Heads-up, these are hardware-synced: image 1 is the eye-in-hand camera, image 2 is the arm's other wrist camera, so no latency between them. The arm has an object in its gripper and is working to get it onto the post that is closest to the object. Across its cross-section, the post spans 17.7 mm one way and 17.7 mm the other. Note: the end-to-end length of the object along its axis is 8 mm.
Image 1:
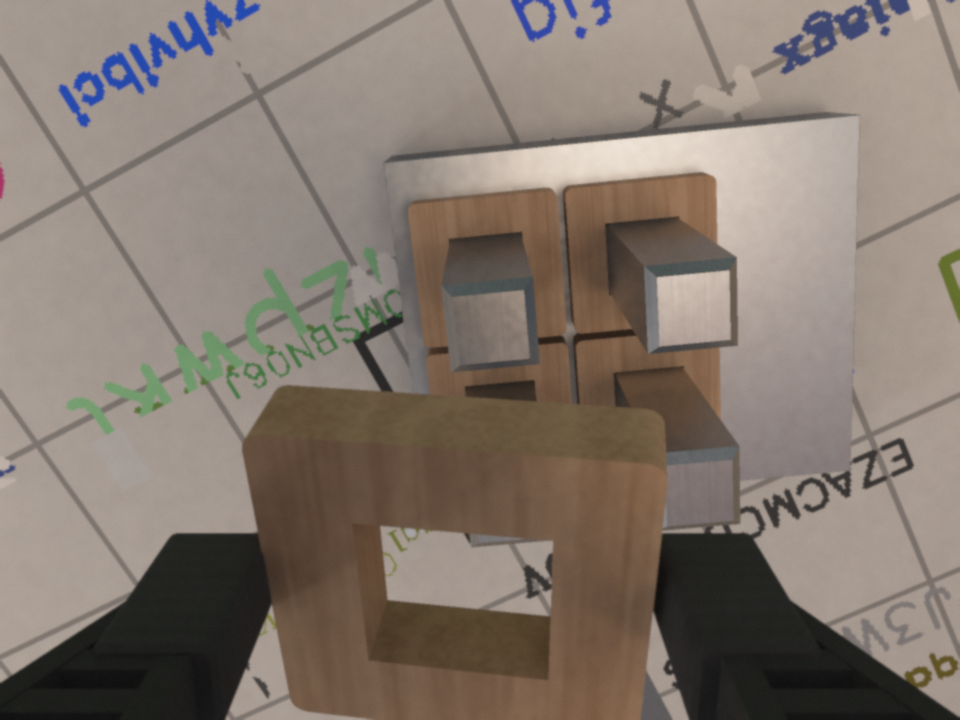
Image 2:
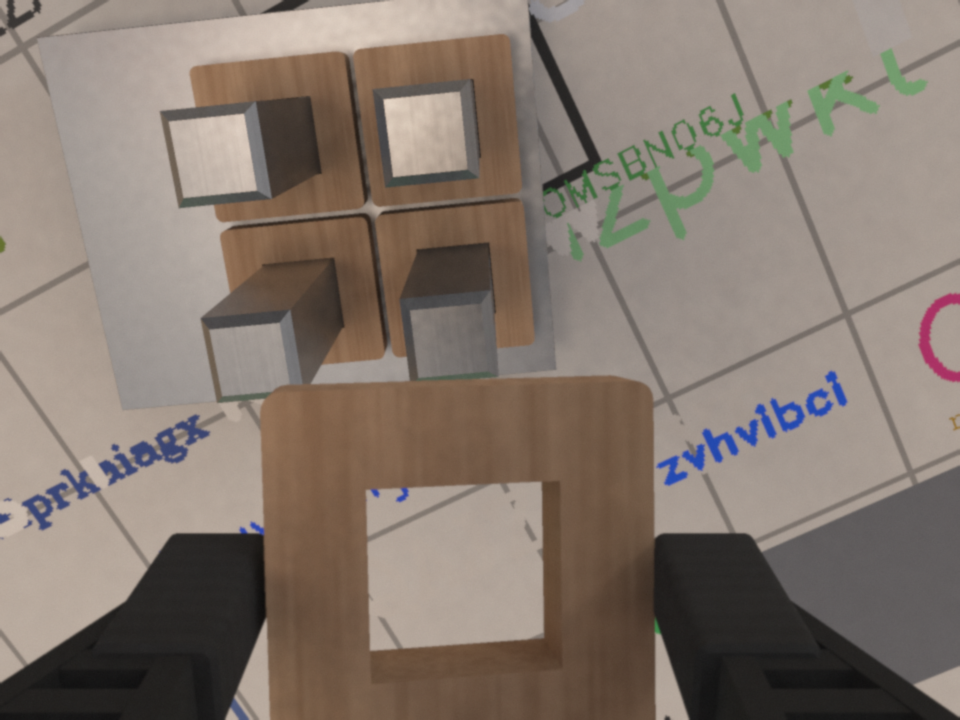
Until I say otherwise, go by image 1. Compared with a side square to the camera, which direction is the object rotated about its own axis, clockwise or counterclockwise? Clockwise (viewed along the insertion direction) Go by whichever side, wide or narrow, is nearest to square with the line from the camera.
counterclockwise
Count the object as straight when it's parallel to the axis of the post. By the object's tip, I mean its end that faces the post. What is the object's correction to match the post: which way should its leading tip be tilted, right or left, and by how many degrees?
Left, 9 degrees
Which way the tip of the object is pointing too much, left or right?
It points too much to the right.
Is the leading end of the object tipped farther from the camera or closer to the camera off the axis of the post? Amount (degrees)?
14 deg closer
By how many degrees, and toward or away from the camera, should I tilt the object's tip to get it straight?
14 degrees, away from the camera.
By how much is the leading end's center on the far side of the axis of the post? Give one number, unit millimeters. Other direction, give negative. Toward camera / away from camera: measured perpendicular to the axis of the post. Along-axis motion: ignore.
0.5
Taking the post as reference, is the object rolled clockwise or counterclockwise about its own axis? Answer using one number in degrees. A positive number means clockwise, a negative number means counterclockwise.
6
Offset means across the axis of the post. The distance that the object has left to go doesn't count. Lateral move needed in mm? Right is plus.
3.5 mm
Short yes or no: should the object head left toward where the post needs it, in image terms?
No
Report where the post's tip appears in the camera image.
(491, 328)
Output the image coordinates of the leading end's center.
(468, 544)
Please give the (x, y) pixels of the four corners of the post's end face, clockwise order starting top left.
(452, 297), (523, 290), (529, 358), (459, 365)
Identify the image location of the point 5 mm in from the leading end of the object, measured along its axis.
(460, 579)
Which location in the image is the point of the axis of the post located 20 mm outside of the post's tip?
(492, 358)
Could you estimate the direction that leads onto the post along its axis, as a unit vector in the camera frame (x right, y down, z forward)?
[0.00, -0.29, 0.96]
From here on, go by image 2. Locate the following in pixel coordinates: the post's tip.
(449, 341)
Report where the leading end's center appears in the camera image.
(455, 557)
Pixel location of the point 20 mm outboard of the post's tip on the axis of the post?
(445, 373)
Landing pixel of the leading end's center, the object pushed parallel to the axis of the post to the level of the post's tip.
(467, 338)
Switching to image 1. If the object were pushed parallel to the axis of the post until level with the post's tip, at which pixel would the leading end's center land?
(473, 331)
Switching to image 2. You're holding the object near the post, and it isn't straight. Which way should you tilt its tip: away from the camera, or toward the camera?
toward
